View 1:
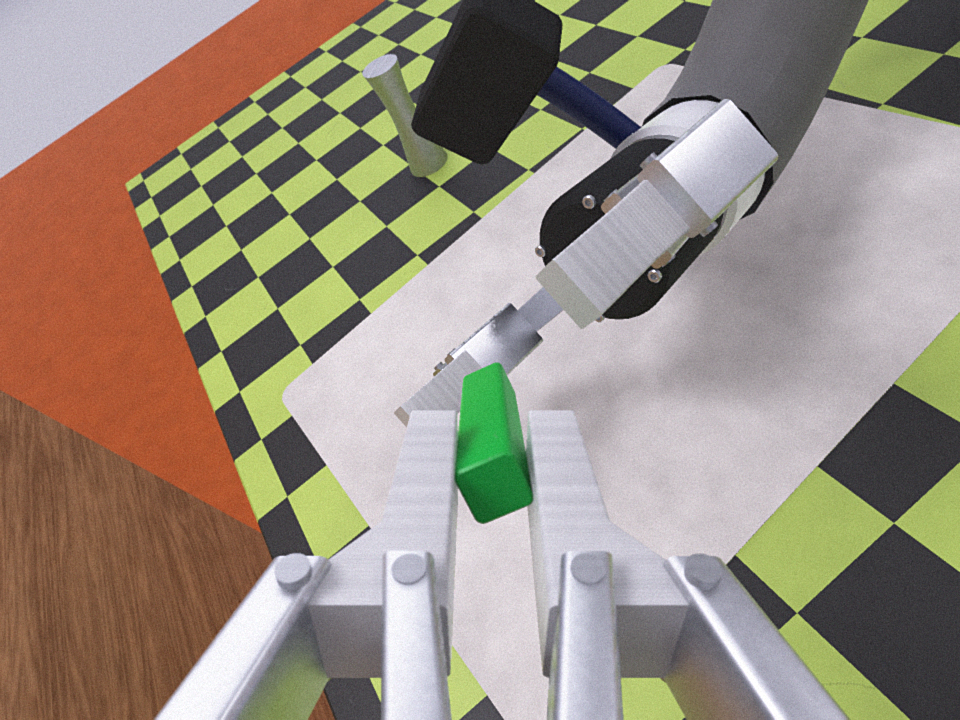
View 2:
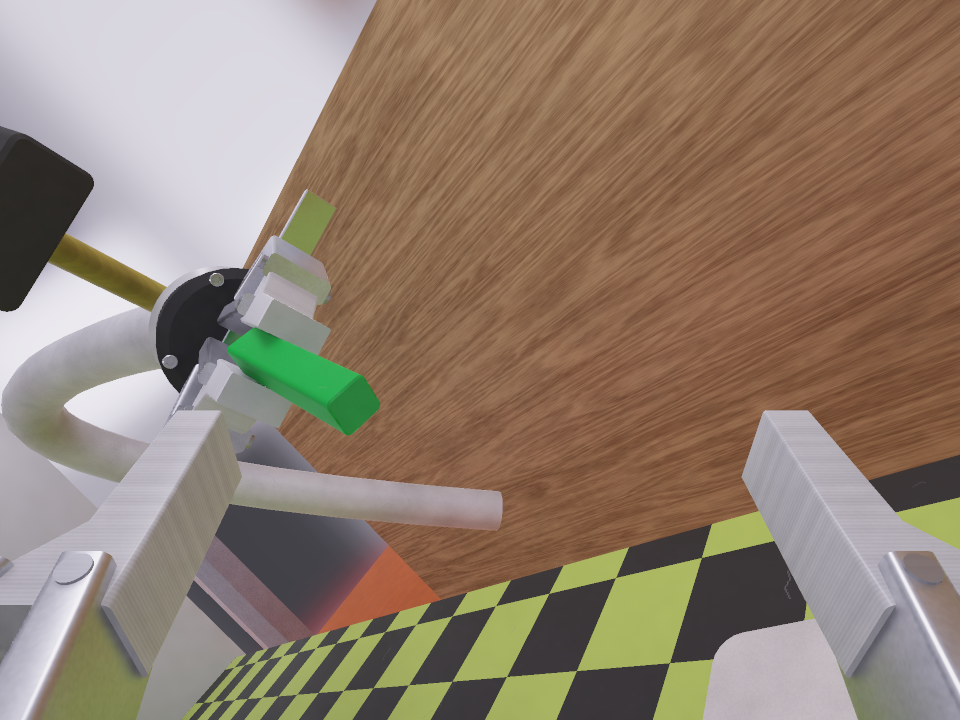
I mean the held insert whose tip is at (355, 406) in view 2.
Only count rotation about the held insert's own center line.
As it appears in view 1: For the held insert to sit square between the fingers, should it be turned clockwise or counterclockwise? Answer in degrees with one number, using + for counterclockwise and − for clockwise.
-25

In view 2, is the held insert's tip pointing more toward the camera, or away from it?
toward

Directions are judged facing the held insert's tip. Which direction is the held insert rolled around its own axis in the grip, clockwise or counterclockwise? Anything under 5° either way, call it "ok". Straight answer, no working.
clockwise

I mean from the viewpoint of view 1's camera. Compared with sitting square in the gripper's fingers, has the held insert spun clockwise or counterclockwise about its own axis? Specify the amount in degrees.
counterclockwise, 25°

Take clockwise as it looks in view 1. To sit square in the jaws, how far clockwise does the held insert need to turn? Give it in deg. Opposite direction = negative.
25
